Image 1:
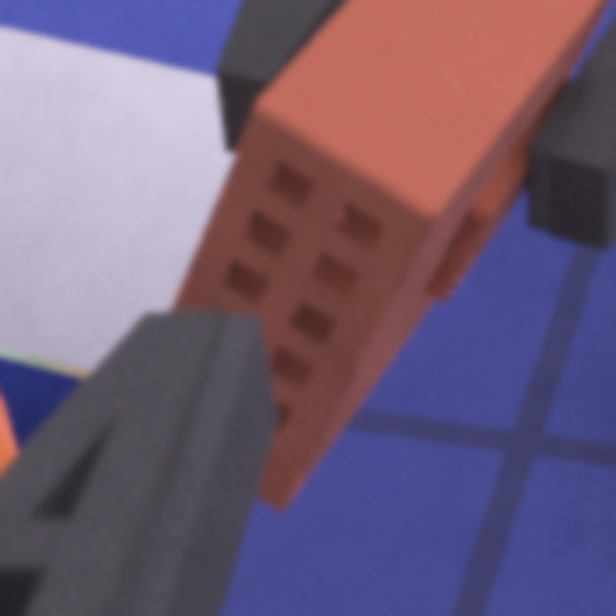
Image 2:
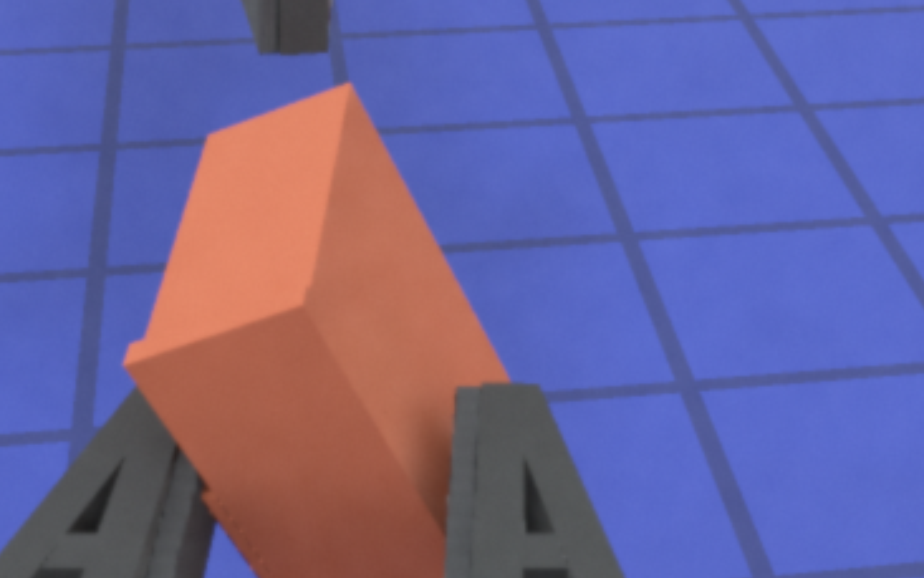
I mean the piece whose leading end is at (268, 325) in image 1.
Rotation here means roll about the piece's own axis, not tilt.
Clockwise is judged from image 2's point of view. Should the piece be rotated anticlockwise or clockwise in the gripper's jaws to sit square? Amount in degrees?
Clockwise, 22 deg
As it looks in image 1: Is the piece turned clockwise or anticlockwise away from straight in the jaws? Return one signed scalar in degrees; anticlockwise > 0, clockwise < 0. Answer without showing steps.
-22
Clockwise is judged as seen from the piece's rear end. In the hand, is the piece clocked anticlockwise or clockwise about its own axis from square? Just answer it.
Anticlockwise
